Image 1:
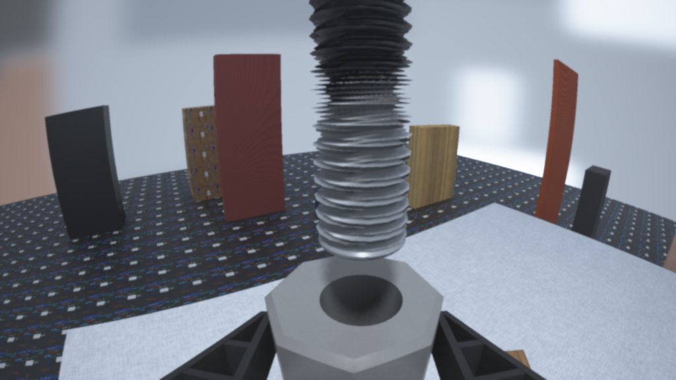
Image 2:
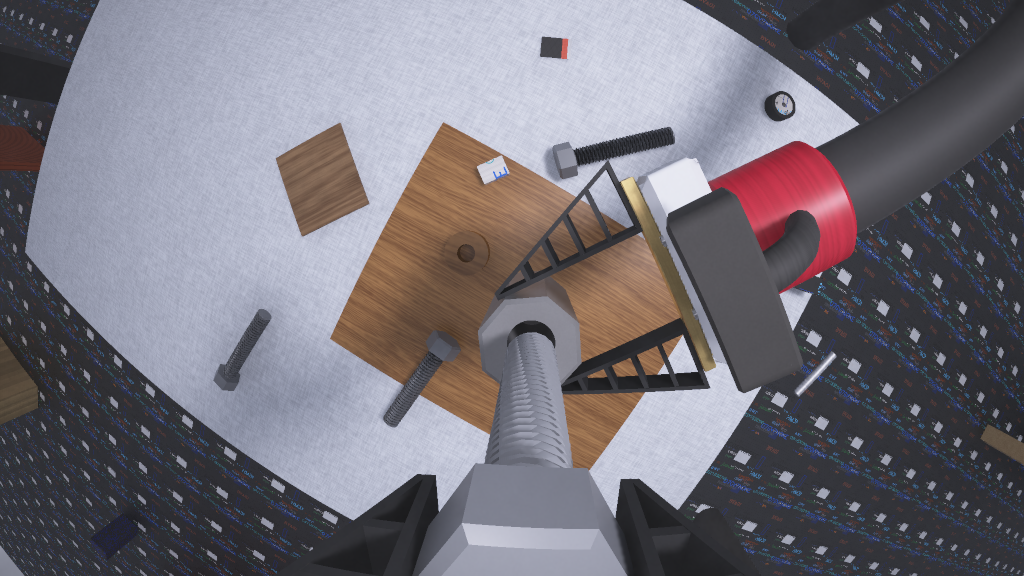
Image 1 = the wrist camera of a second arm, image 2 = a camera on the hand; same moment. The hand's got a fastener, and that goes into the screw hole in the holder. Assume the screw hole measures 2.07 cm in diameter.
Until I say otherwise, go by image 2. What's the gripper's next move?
It's lined up and straight, so guide it straight in.
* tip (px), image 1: (362,239)
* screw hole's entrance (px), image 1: (361,297)
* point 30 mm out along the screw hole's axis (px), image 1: (362,181)
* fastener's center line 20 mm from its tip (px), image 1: (362,149)
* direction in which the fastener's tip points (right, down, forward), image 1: [0.02, 0.95, 0.32]
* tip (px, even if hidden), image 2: (530,355)
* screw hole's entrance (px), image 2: (531,343)
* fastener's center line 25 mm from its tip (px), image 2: (530,378)
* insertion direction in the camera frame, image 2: [0.03, -0.17, 0.99]
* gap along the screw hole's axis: 16.6 mm
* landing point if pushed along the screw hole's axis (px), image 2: (531,343)
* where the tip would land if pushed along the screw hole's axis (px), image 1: (361,297)
